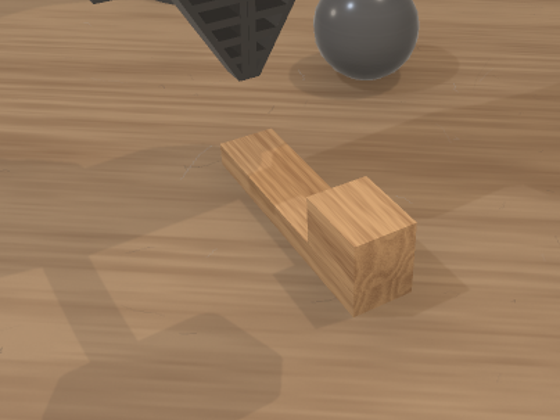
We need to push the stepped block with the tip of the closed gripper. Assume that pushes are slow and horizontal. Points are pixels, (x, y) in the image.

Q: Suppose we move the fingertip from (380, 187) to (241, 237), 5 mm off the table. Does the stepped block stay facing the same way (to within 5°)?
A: No

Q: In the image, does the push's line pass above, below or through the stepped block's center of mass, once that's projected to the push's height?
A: Above it

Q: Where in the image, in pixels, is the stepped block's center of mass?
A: (325, 218)

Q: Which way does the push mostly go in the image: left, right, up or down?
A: left
